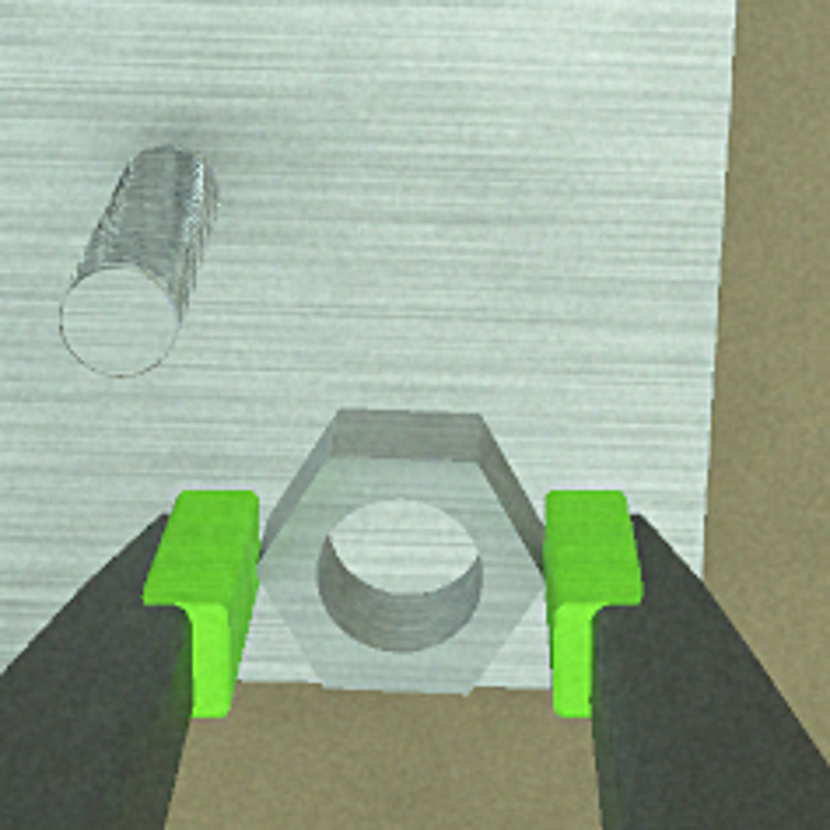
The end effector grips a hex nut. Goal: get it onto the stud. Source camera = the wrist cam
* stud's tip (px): (118, 322)
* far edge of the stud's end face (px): (106, 377)
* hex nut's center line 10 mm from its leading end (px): (399, 575)
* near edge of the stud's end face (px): (129, 267)
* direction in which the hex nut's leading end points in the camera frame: [0.03, -0.28, 0.96]
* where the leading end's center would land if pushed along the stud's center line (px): (418, 338)

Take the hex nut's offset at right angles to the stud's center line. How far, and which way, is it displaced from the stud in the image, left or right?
28 mm right
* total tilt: 2°
